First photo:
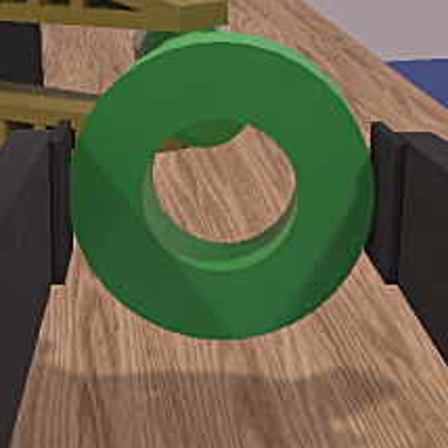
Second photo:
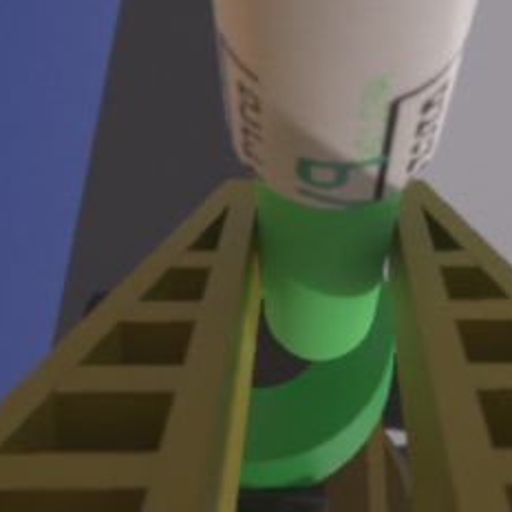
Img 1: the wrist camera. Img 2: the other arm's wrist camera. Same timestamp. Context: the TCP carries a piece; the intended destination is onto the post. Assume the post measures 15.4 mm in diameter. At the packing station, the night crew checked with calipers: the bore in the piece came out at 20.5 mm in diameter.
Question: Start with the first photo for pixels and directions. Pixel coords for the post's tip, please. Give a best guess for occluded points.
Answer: (205,101)
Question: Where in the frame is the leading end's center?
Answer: (224,174)
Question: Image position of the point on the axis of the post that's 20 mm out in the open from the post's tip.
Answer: (217,131)
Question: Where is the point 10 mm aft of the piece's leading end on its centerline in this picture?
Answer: (220,190)
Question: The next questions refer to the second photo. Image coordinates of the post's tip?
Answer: (319,306)
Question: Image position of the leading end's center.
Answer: (262,319)
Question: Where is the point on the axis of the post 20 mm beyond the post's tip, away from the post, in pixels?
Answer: (316,348)
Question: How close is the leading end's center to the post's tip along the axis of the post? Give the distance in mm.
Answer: 11.1 mm
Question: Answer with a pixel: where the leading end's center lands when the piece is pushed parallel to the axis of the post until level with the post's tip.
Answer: (260,294)
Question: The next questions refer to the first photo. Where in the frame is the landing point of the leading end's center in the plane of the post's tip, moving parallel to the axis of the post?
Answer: (217,155)
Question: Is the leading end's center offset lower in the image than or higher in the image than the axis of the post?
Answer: Lower
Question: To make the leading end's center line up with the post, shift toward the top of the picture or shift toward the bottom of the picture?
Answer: Up
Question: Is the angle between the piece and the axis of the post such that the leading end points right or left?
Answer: Right
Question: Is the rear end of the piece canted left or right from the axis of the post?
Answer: Left
